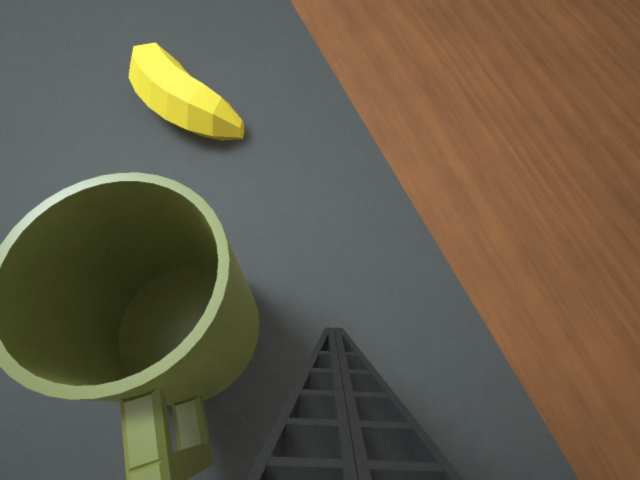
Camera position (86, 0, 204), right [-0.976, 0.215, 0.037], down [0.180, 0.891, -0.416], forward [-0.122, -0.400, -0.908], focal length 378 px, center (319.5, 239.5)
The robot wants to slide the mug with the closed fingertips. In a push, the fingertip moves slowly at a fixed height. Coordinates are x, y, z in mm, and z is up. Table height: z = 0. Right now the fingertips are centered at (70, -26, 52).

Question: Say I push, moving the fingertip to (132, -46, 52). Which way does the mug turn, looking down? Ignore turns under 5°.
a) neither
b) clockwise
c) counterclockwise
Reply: a
